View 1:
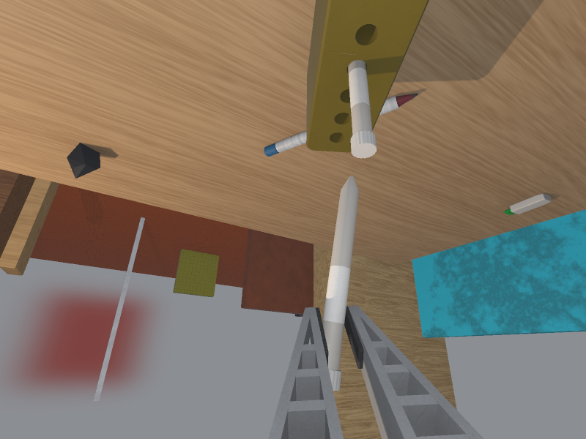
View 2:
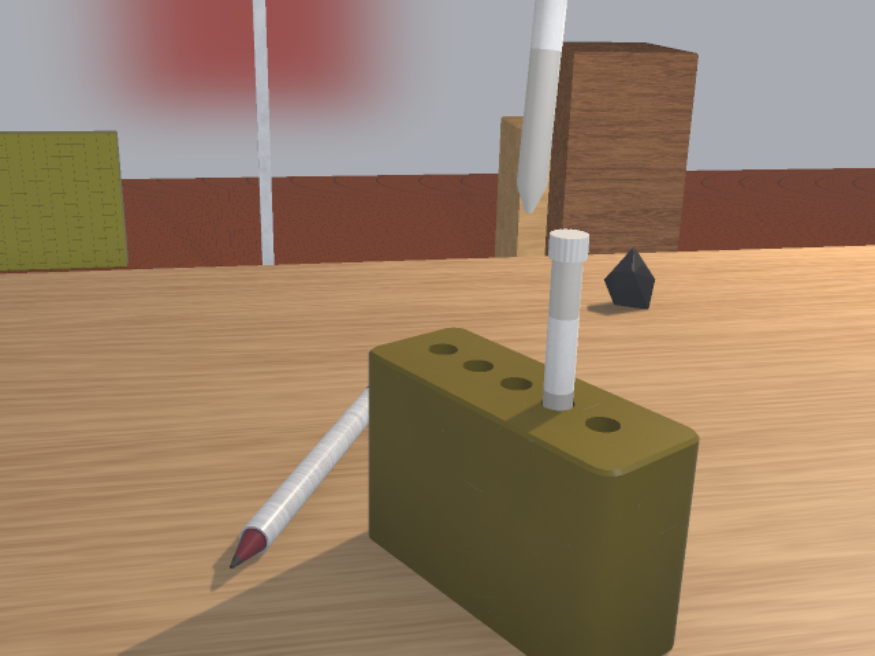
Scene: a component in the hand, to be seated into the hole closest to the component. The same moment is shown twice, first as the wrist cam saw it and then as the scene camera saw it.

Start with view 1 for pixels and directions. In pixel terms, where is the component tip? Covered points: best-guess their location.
x=351, y=177

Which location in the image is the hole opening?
x=349, y=96

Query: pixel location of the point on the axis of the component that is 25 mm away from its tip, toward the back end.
x=345, y=227

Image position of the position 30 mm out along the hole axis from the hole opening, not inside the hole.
x=352, y=141

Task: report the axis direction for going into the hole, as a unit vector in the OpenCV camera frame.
[0.03, -0.91, 0.41]

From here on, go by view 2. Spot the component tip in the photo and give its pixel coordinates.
x=528, y=212

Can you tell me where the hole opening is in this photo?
x=516, y=383

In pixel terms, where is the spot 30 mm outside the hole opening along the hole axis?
x=521, y=285

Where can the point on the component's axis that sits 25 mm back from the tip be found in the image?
x=538, y=120

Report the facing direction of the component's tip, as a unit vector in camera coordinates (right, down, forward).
[-0.09, 0.98, 0.19]

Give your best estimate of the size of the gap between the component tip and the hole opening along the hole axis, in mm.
51

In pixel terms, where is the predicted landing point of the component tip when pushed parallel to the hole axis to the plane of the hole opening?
x=519, y=382

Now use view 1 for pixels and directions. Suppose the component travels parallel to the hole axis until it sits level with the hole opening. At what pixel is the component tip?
x=346, y=96

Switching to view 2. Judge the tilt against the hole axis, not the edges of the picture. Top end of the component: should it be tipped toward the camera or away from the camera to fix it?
toward

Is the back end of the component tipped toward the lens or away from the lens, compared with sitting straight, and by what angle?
Away from the lens, 9°

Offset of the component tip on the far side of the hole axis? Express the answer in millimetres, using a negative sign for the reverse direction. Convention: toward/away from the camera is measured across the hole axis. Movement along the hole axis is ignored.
1

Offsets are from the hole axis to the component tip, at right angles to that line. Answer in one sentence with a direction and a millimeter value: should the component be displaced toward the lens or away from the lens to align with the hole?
It should be displaced 1 mm toward the lens.

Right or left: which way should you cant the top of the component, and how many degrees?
Left, 3 degrees

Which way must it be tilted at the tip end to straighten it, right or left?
right

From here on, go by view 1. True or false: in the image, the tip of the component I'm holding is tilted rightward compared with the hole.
True

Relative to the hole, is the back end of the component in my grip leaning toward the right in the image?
No
